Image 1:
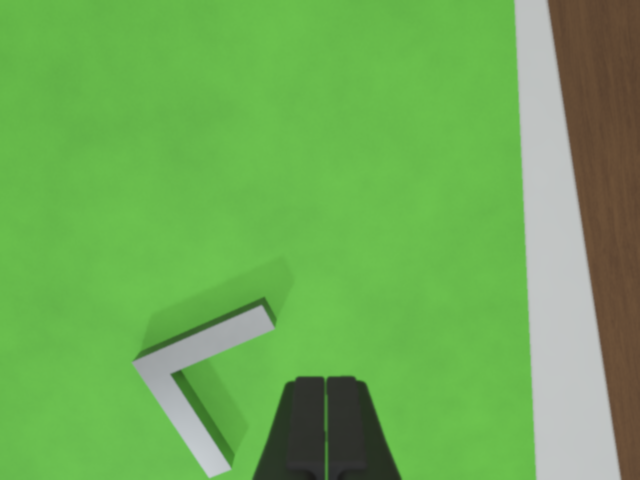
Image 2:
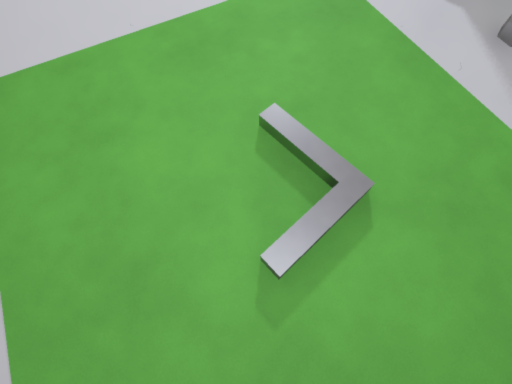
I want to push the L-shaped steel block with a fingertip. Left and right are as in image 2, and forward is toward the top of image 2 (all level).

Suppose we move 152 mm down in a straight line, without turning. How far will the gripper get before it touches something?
About 142 mm
